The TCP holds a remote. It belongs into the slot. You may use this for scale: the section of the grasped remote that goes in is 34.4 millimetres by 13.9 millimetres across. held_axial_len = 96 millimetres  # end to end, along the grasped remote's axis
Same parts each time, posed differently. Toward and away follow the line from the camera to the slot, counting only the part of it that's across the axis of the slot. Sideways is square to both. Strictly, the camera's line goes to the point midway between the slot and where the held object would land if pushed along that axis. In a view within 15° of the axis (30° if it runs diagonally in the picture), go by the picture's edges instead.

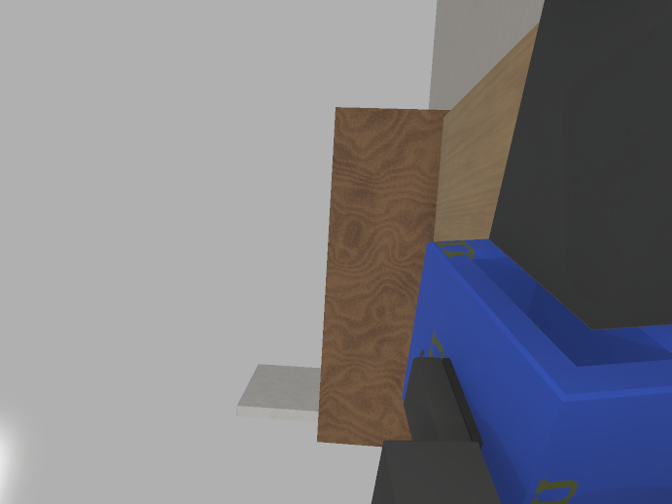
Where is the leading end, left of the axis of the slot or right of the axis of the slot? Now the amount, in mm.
0 mm

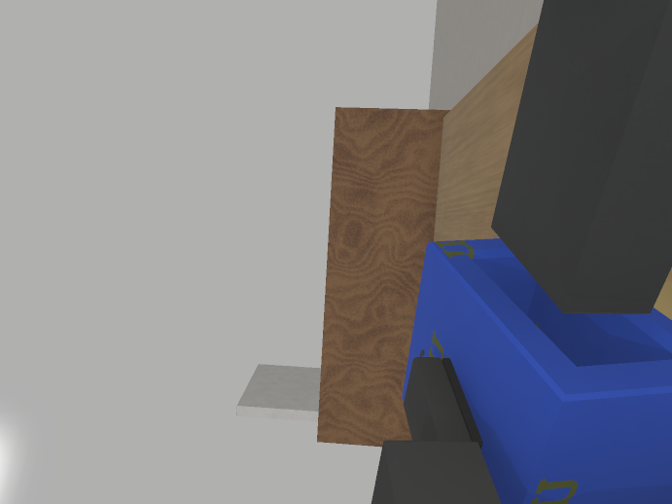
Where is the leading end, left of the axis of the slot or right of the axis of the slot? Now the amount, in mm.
left, 2 mm

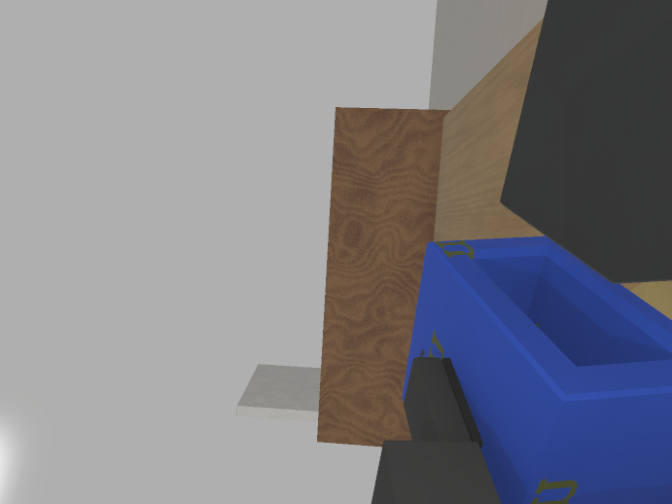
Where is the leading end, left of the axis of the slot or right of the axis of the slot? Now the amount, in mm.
0 mm

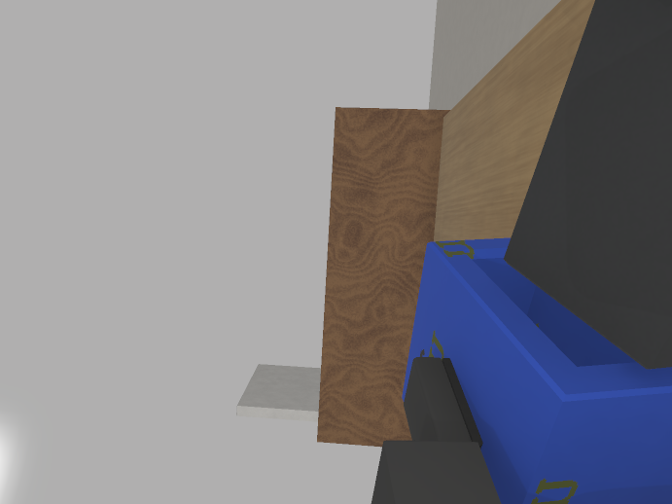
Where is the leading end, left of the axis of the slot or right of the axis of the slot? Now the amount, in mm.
right, 6 mm

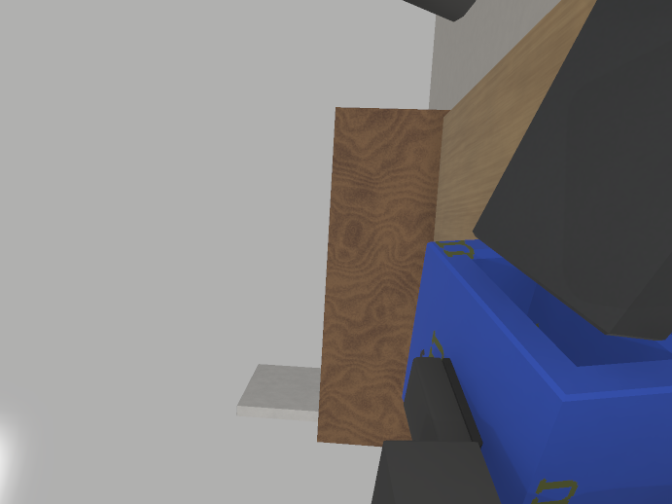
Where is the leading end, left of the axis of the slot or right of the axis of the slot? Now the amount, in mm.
left, 2 mm

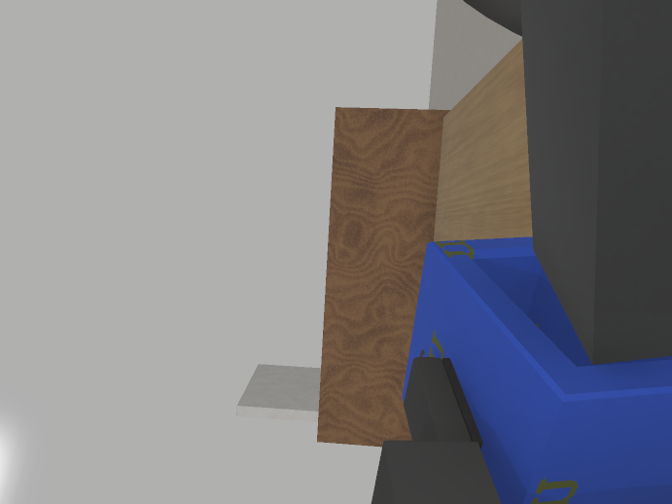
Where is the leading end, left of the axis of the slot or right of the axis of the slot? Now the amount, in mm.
right, 6 mm

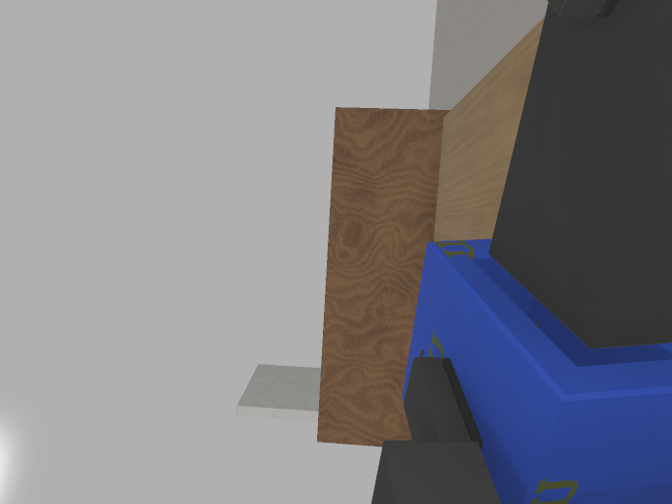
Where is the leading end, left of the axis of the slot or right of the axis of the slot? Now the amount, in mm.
right, 1 mm

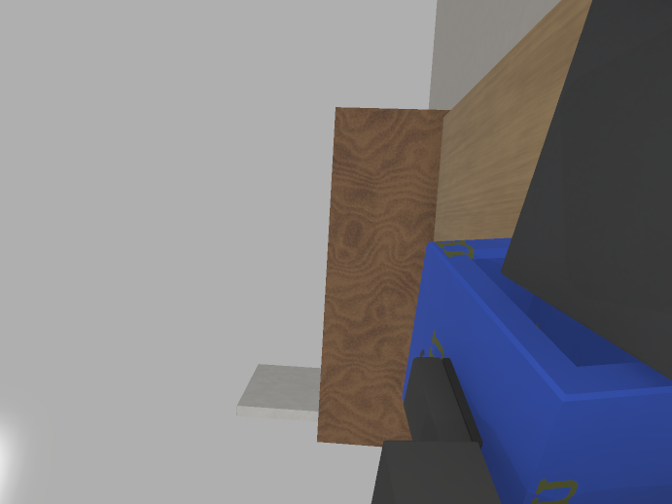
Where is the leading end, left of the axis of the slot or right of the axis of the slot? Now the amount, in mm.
right, 7 mm
